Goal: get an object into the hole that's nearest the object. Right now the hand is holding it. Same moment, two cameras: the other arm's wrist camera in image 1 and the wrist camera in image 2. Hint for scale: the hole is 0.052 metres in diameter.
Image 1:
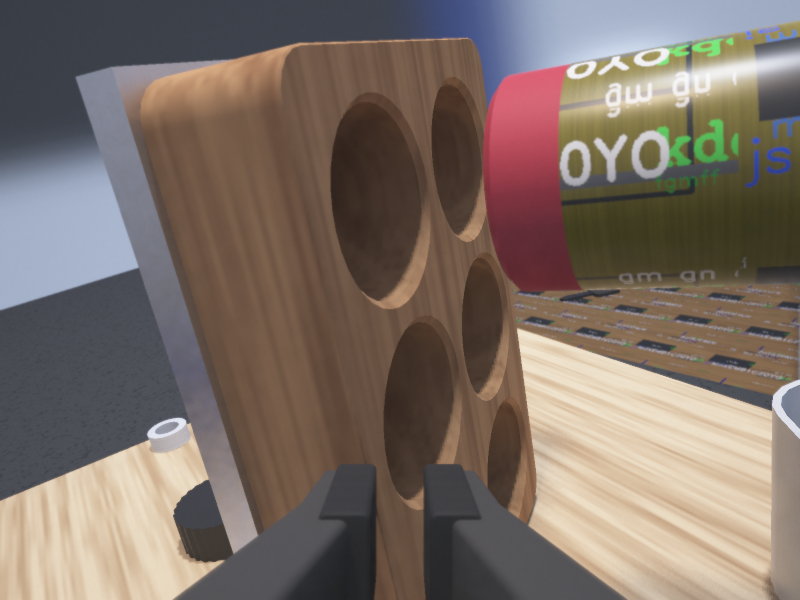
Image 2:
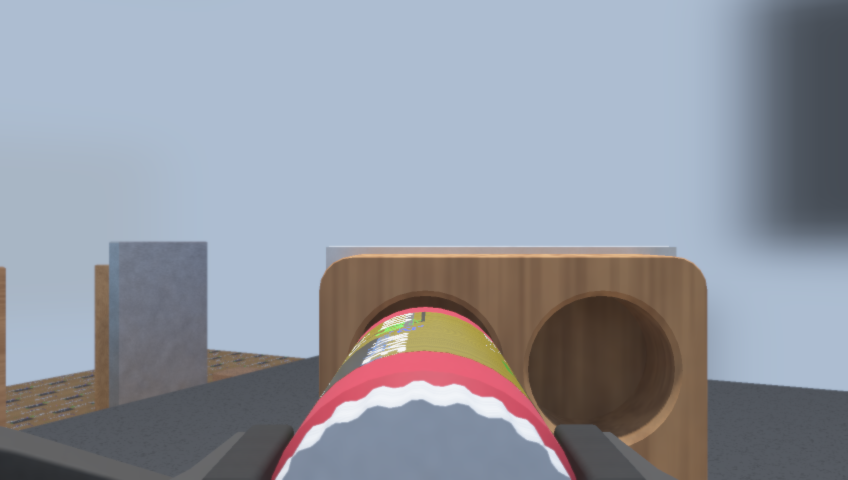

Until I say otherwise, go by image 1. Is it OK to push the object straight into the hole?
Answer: Yes. It's lined up and straight, so guide it straight in.

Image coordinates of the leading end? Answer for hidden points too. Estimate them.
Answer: (514, 186)

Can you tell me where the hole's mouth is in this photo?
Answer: (388, 202)

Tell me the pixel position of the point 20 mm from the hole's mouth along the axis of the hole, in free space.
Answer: (459, 195)

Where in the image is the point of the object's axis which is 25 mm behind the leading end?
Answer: (625, 175)

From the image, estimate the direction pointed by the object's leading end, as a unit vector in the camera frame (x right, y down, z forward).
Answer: [-0.90, 0.02, 0.44]

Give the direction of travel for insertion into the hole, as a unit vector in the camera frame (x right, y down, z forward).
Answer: [-0.90, 0.03, 0.44]

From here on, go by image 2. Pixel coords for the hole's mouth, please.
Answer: (425, 370)

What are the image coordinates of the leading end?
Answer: (425, 389)

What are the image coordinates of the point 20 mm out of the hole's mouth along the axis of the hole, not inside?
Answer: (425, 381)

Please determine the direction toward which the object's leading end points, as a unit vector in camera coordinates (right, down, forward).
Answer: [0.00, 0.00, 1.00]

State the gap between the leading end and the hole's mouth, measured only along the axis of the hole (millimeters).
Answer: 34.0

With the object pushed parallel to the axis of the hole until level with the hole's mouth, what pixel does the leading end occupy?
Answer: (425, 368)

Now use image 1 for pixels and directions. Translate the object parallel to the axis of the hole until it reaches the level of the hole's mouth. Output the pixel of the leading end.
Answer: (387, 200)
